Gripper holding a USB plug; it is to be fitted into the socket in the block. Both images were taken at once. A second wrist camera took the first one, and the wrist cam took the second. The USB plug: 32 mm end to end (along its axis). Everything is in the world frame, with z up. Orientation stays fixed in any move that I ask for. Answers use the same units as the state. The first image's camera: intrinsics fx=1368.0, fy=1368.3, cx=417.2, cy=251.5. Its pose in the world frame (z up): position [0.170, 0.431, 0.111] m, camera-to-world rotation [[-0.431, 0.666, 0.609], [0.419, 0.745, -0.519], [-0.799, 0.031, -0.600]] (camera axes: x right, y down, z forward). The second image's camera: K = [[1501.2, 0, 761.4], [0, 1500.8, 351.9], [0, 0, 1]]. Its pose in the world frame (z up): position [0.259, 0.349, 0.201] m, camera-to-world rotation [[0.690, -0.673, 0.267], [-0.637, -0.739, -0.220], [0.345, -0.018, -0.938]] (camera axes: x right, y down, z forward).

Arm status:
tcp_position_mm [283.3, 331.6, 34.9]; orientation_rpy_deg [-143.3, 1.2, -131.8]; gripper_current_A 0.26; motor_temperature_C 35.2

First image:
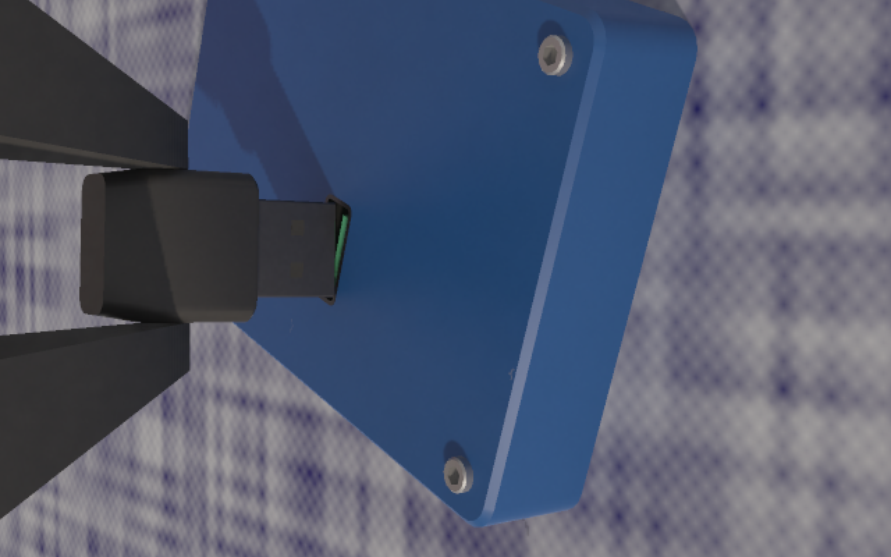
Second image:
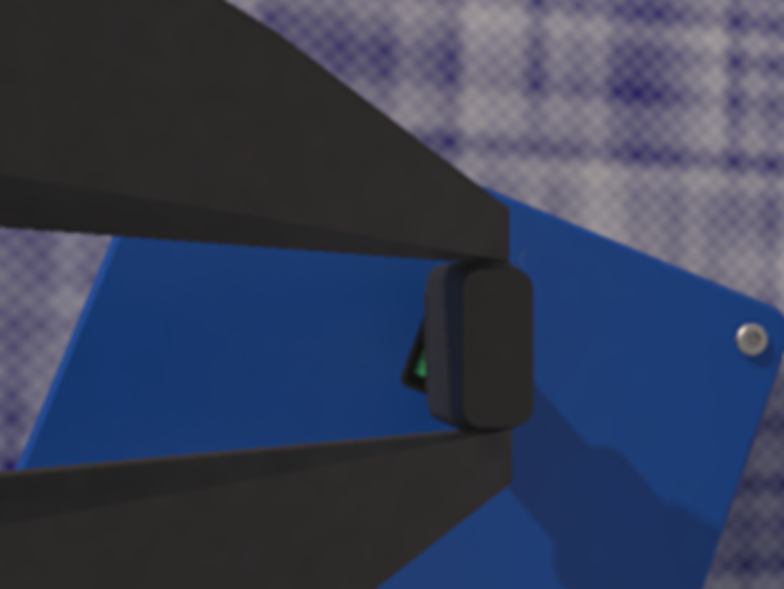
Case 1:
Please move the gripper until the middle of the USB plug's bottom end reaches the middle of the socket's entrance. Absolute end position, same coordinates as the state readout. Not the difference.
[283.3, 331.6, 34.4]
